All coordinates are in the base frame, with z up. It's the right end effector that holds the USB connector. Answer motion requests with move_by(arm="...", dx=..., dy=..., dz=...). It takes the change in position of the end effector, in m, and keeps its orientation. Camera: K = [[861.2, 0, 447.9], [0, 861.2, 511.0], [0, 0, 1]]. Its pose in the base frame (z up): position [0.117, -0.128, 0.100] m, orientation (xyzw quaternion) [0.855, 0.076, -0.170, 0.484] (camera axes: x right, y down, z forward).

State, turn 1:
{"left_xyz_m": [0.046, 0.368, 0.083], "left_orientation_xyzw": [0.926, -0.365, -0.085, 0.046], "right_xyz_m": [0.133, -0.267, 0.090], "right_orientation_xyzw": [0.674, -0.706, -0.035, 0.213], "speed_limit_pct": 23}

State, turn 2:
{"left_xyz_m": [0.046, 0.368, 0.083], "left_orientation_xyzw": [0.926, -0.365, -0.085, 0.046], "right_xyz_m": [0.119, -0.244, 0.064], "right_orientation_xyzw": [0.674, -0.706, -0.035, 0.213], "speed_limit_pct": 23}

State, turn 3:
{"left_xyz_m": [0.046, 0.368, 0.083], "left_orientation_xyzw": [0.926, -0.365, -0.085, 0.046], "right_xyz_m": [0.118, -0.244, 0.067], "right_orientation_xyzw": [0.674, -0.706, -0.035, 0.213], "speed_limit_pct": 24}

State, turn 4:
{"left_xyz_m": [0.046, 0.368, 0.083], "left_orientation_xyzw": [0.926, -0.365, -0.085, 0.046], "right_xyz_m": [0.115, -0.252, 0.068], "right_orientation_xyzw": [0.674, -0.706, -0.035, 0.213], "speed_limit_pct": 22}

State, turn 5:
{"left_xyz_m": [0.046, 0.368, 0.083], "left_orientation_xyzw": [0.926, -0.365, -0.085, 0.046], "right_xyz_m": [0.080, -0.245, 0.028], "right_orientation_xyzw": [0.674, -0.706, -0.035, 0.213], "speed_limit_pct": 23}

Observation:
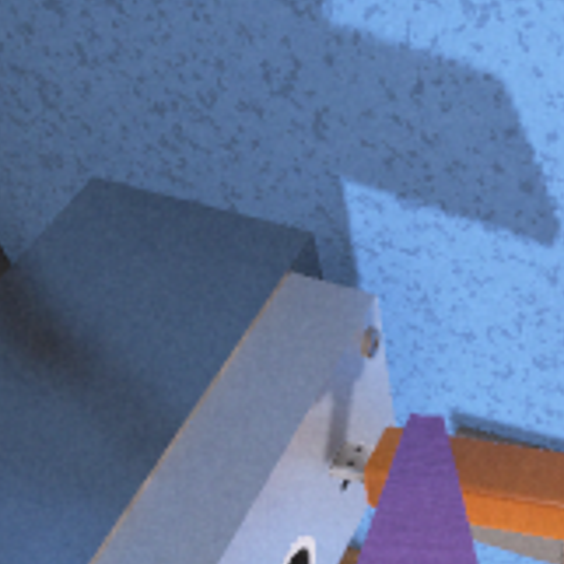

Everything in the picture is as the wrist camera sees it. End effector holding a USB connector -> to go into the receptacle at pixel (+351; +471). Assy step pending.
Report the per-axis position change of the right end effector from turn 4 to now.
[-0.035, 0.007, -0.040]

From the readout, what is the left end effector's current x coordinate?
0.046

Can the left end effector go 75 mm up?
move_by(arm="left", dx=0.000, dy=0.000, dz=0.075)
